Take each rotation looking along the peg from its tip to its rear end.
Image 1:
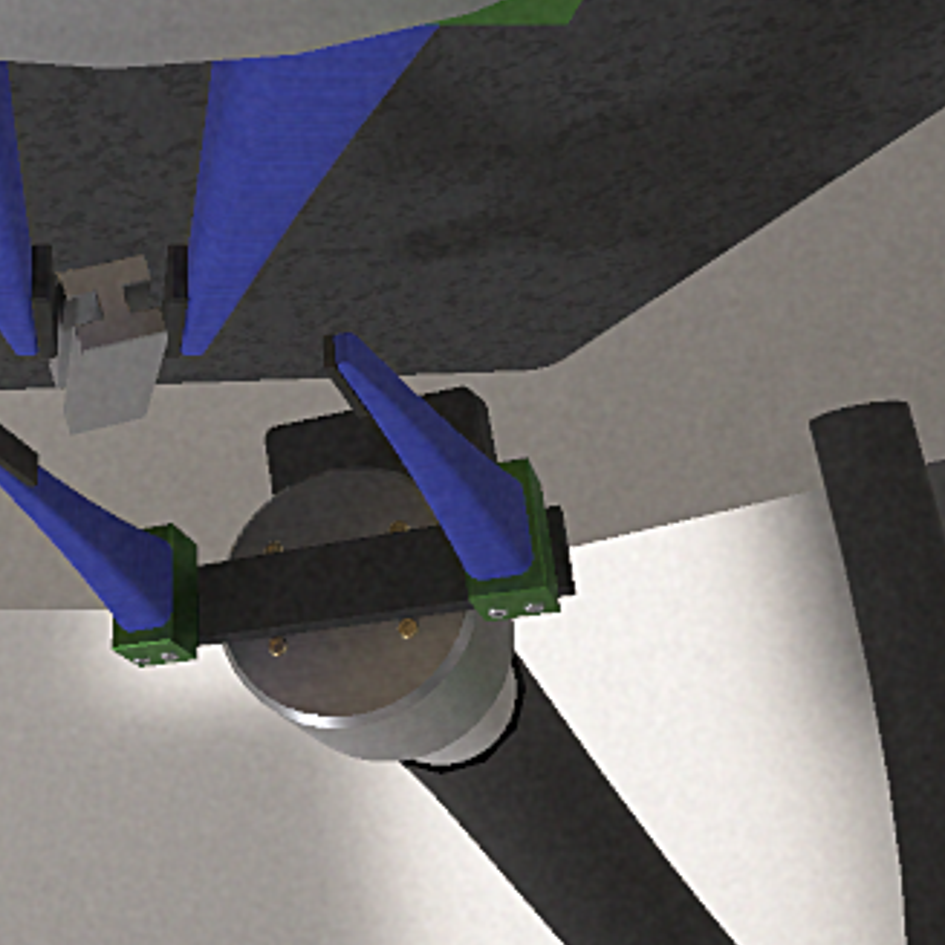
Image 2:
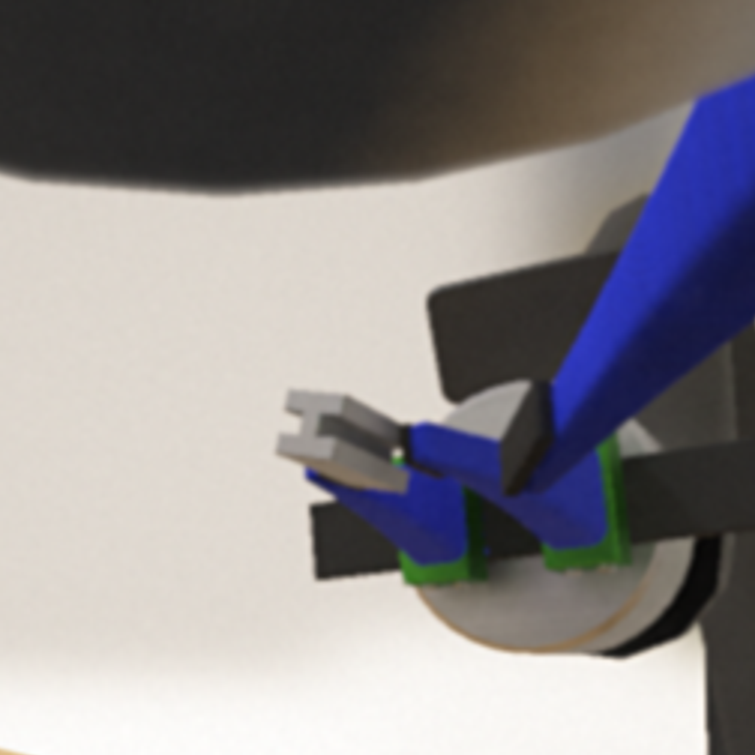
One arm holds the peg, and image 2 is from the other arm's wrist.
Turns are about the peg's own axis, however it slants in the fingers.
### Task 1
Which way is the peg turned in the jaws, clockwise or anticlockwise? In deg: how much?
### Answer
16° clockwise
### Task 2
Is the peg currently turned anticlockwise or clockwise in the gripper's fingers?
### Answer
Clockwise
